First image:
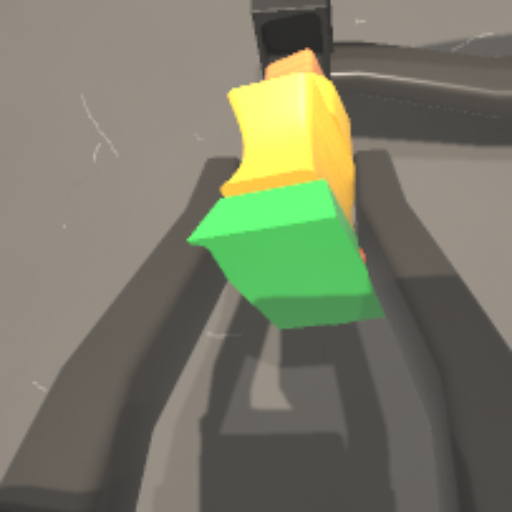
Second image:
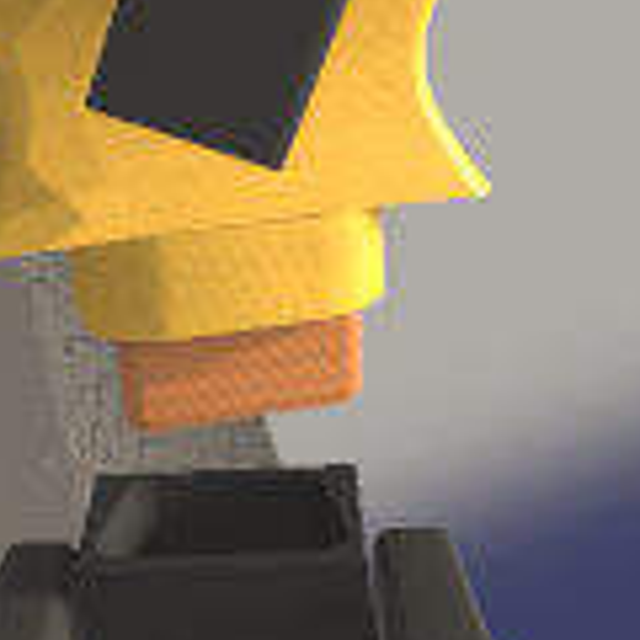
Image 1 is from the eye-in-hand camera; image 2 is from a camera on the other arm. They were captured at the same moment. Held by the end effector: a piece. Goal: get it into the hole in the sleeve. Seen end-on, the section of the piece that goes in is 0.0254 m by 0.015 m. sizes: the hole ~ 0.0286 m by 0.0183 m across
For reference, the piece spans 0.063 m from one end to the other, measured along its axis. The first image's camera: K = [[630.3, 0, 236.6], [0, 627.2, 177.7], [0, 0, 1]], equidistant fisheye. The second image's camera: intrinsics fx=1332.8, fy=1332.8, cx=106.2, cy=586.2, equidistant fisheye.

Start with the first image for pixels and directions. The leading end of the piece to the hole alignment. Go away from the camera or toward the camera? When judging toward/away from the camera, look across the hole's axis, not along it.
away

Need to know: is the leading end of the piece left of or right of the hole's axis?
right

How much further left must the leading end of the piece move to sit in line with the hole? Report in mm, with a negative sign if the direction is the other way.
2

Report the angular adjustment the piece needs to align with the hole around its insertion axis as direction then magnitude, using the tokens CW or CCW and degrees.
CW 14.4
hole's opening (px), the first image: [293, 48]
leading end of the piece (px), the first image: [300, 82]
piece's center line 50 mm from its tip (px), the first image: [302, 235]
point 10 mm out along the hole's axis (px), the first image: [293, 71]
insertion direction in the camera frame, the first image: [0.05, -0.83, 0.55]
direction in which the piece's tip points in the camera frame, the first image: [0.05, -0.83, 0.55]
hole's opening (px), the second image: [222, 512]
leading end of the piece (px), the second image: [232, 390]
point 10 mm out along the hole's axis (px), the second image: [216, 435]
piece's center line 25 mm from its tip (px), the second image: [215, 168]
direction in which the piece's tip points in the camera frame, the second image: [0.11, 0.83, 0.54]
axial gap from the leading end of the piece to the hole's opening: 17 mm
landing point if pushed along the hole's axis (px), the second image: [241, 520]
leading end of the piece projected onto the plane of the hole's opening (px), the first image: [299, 42]

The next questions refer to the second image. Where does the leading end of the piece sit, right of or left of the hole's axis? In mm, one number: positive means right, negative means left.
2

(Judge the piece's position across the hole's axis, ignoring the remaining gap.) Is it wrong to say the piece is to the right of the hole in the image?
No
